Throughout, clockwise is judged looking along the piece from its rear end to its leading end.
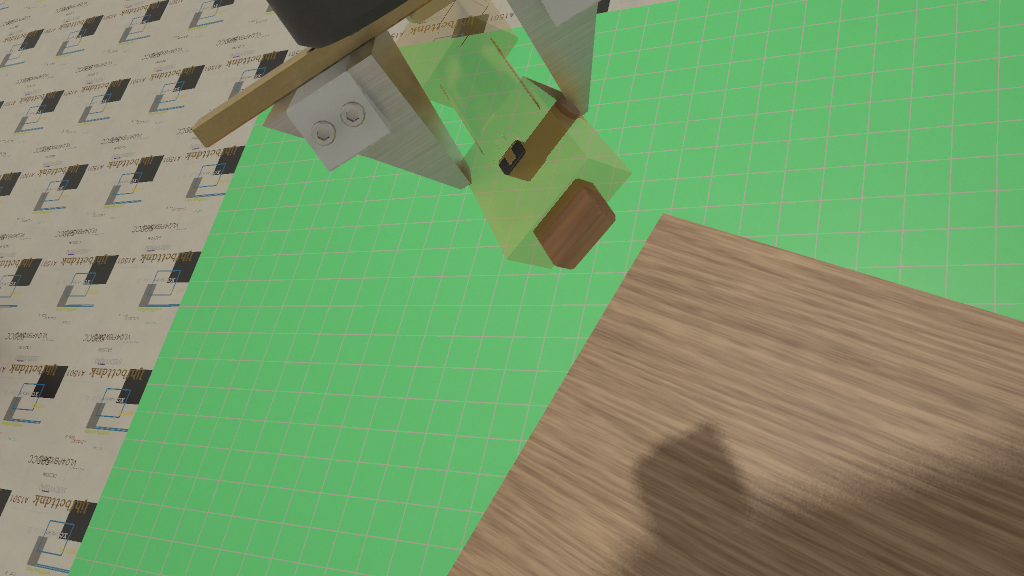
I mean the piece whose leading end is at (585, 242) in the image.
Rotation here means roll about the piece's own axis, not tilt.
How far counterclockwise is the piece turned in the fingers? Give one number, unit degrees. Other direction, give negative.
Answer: -25.3

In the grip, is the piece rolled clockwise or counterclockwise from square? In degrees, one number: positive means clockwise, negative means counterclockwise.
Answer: 25.3
